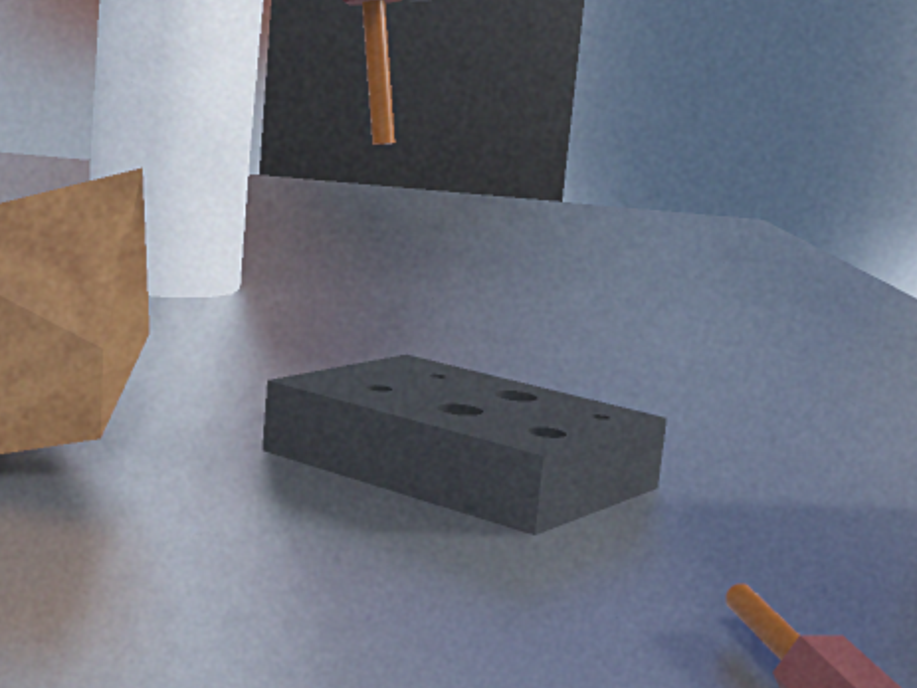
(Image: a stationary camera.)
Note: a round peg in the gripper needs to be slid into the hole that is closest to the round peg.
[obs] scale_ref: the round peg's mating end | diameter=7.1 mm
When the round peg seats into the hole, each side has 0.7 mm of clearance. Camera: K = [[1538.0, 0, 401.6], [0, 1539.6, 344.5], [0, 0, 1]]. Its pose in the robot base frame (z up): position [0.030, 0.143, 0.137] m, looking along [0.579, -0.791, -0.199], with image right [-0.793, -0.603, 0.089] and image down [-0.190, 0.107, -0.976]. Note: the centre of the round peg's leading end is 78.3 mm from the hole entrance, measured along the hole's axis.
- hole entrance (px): (379, 388)
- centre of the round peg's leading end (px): (383, 143)
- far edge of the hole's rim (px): (379, 385)
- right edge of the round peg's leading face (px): (394, 142)
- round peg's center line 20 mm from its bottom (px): (379, 79)
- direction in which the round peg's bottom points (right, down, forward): [0.07, 0.99, 0.10]
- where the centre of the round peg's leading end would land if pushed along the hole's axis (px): (363, 383)
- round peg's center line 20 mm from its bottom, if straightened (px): (389, 79)
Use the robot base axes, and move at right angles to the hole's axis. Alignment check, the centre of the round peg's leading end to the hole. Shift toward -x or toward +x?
-x
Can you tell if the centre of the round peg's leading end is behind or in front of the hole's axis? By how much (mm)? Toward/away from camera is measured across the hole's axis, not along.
Unclear from this view: probably between 0.0 mm and 13.0 mm behind. I'd look again from closer, or from another side.
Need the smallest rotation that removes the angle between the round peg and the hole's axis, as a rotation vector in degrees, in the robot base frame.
[1, -11, 0]
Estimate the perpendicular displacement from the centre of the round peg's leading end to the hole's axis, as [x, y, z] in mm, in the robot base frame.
[-7.0, 0.2, 0.0]
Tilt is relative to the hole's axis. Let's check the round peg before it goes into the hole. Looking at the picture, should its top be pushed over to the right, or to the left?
Right
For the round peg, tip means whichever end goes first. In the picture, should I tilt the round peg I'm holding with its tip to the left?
Yes
